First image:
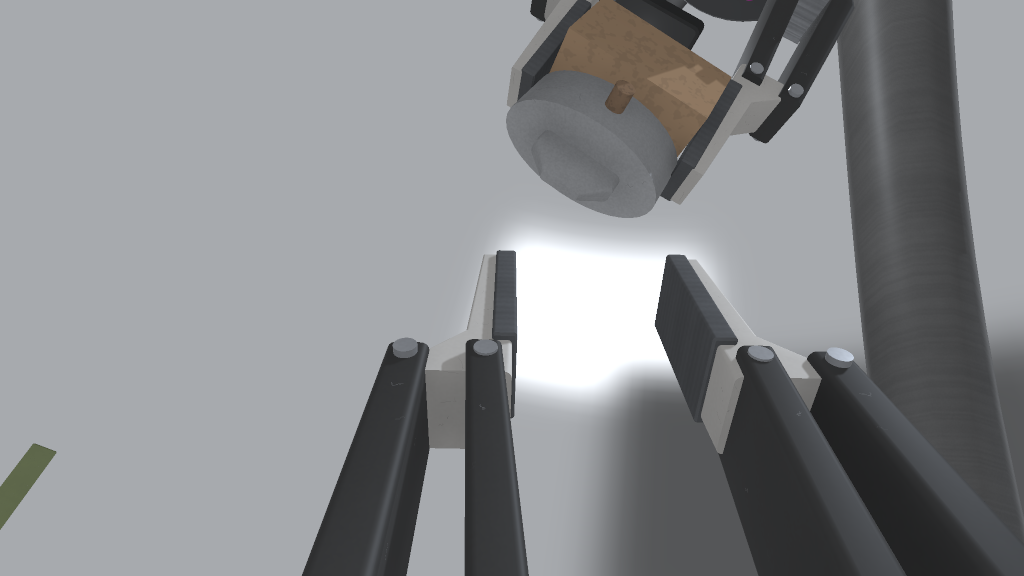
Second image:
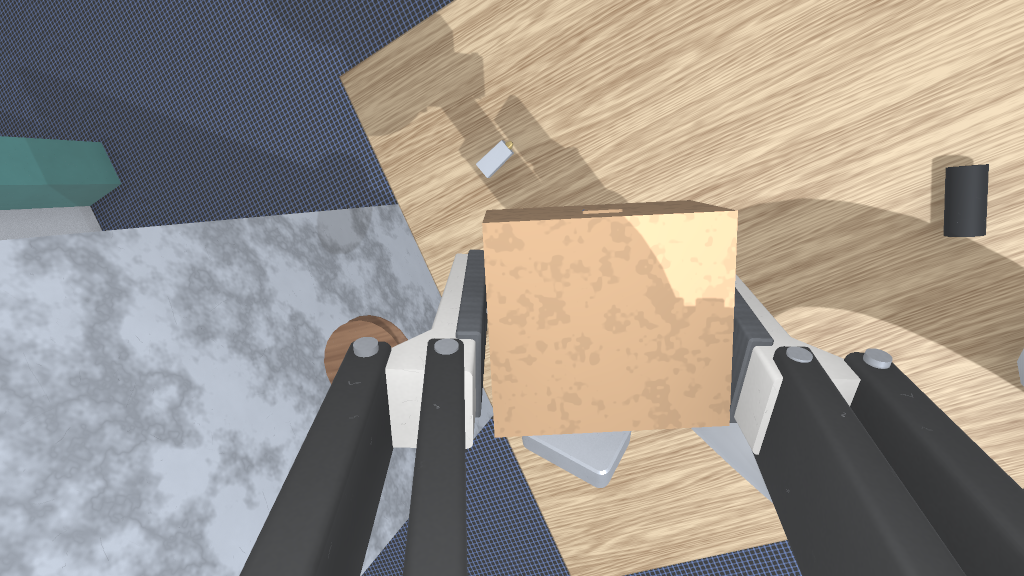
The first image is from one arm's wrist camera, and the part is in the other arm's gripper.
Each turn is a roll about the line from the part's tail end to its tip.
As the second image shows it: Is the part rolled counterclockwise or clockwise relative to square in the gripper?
counterclockwise
